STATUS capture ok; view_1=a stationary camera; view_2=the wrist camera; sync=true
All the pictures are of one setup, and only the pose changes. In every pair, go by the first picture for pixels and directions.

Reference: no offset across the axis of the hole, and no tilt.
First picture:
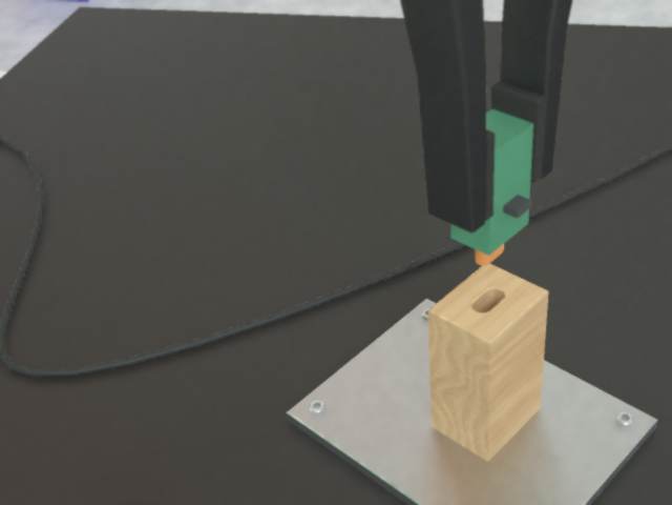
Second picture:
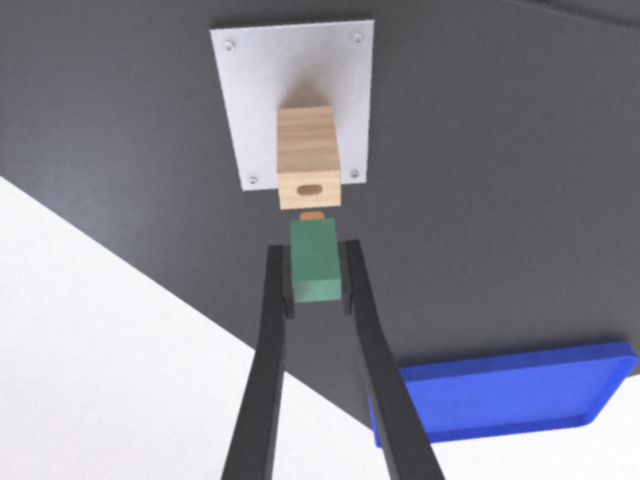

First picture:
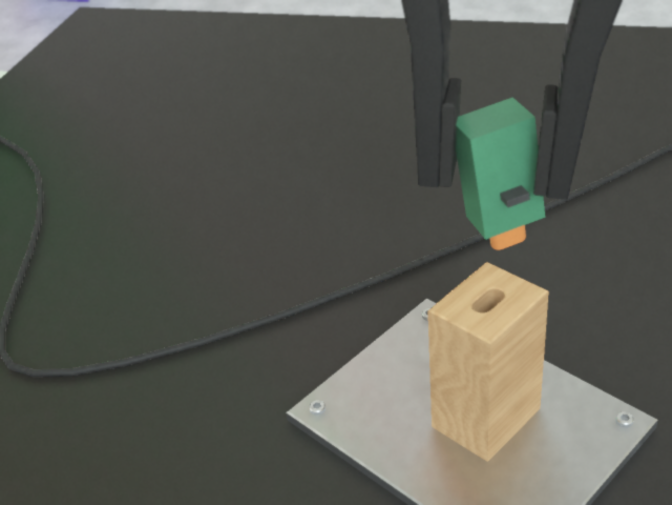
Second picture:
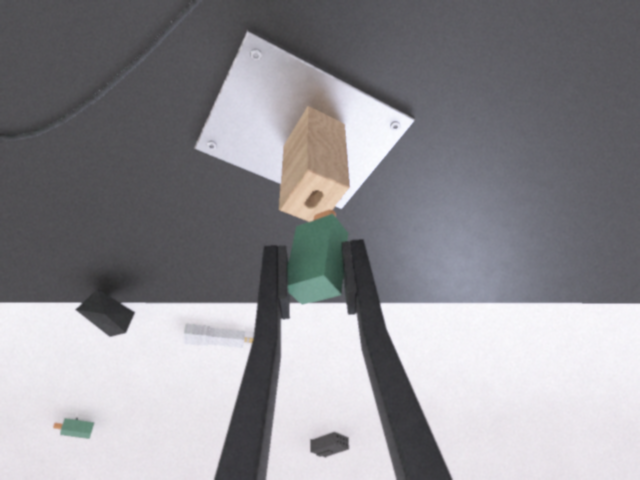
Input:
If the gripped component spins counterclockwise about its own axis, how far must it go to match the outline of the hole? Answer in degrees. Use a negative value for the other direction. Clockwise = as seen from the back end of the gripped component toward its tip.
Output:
28.5

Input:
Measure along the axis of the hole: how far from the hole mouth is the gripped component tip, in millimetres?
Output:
12.3 mm

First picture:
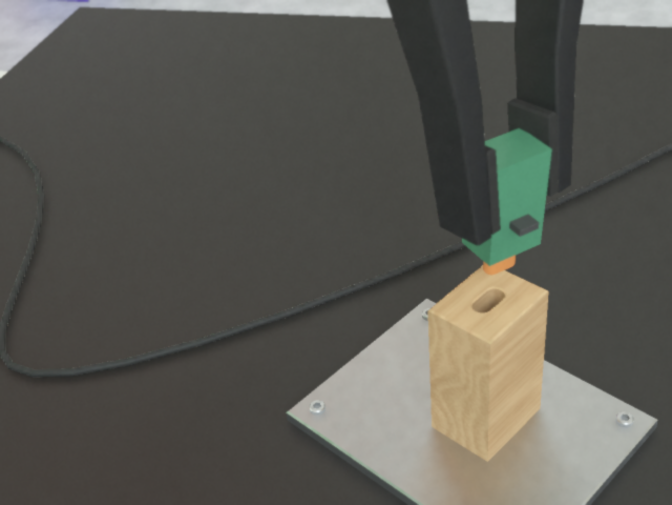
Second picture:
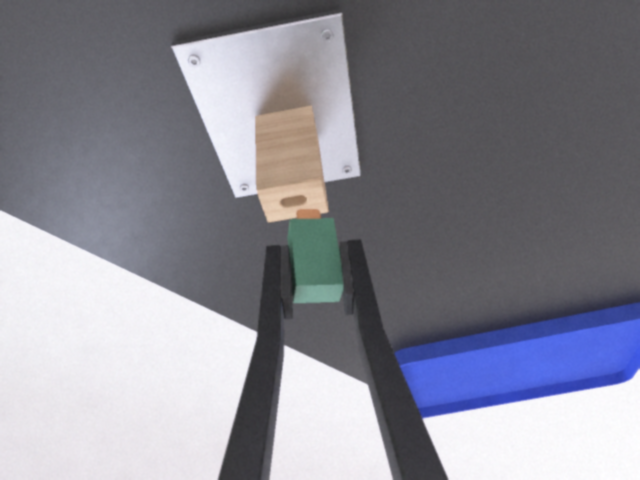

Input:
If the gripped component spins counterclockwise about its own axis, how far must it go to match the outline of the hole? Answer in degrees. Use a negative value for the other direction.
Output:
16.0

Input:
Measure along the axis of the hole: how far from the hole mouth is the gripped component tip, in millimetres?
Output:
6.0 mm

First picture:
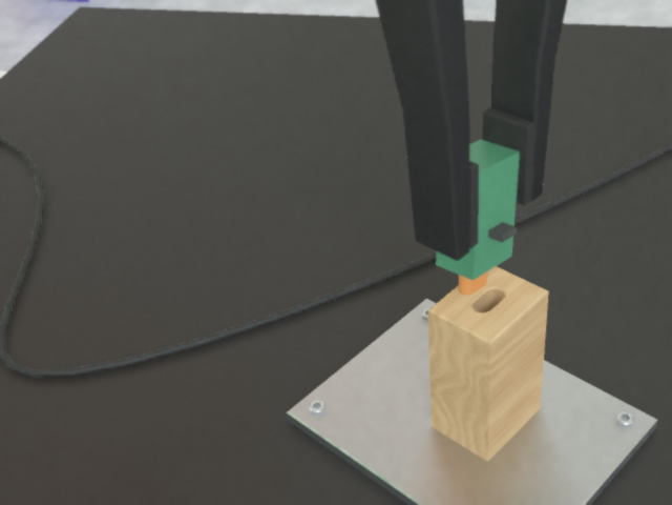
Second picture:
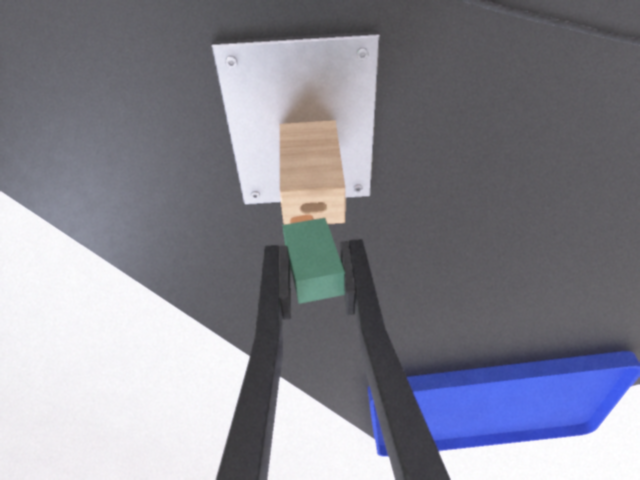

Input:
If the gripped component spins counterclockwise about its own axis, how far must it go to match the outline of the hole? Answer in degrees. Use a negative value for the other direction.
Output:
0.0

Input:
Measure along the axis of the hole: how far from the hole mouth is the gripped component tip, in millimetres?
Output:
5.7 mm

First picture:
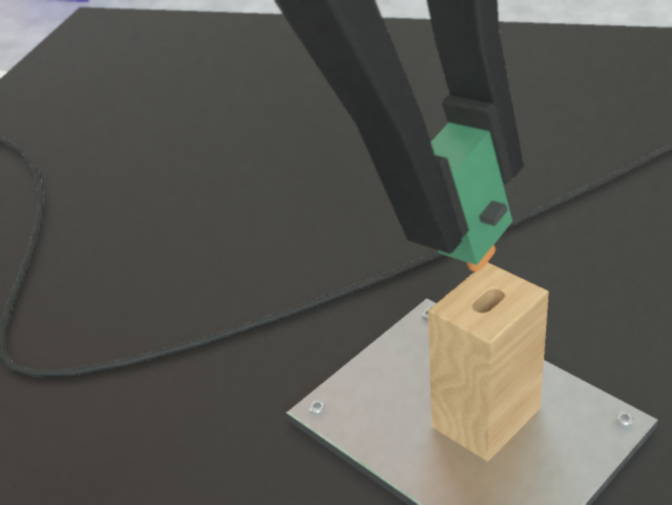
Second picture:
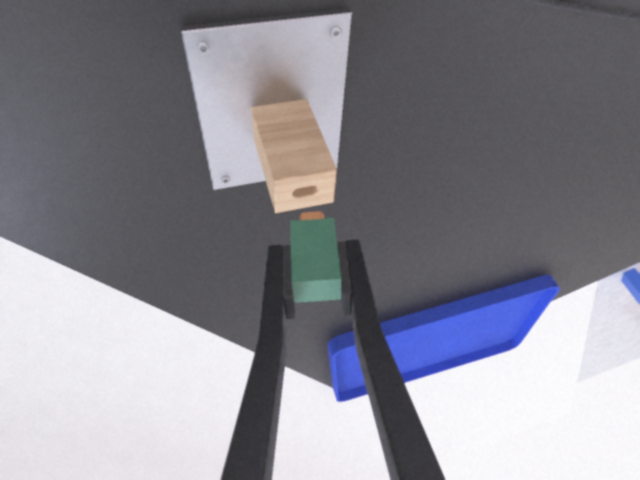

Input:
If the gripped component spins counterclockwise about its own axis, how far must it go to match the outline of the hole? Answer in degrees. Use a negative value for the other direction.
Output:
-3.2

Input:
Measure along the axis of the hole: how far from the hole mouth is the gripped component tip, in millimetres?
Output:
11.1 mm
